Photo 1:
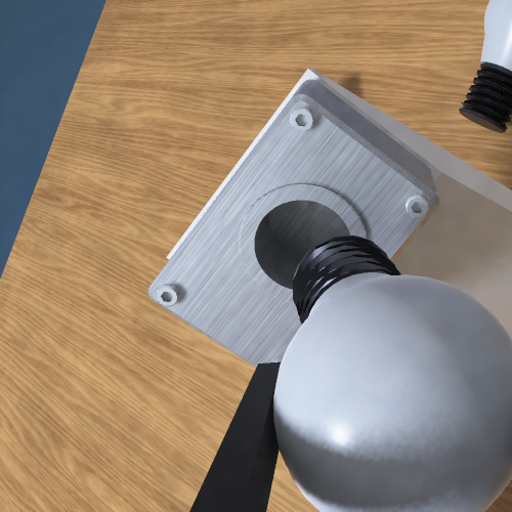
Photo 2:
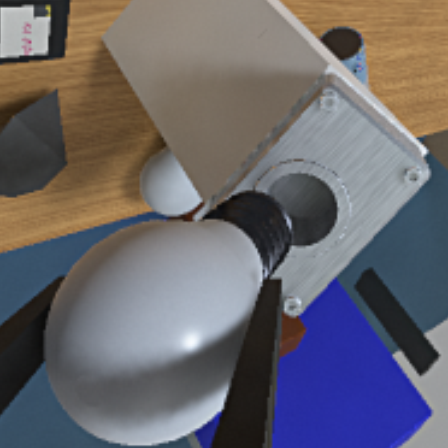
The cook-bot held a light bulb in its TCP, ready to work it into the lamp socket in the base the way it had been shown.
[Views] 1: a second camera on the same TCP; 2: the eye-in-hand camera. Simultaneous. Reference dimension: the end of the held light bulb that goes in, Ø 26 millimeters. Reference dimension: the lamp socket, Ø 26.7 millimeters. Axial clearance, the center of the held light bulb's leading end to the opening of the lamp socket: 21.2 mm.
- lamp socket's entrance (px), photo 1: (303, 246)
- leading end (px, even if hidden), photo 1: (343, 282)
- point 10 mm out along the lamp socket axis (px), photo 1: (299, 260)
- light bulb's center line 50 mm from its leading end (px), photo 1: (395, 389)
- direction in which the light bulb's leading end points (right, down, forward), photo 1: [-0.26, -0.28, 0.92]
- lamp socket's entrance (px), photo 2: (299, 210)
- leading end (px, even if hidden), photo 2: (255, 228)
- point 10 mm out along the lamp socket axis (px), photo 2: (296, 221)
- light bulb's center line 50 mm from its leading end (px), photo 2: (168, 314)
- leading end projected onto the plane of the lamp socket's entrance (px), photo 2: (265, 204)
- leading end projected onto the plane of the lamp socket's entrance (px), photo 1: (346, 250)

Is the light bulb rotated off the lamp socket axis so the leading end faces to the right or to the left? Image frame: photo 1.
left

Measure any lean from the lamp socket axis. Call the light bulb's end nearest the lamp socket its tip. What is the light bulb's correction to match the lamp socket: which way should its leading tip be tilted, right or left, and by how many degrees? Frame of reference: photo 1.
Right, 13 degrees

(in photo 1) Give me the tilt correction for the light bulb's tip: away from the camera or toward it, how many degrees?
Toward the camera, 4°

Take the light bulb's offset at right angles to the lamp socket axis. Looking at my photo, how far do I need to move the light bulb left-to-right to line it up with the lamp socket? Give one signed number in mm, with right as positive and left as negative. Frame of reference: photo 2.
+11.8 mm

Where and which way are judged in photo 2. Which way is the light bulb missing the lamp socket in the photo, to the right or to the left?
It's missing it to the left.
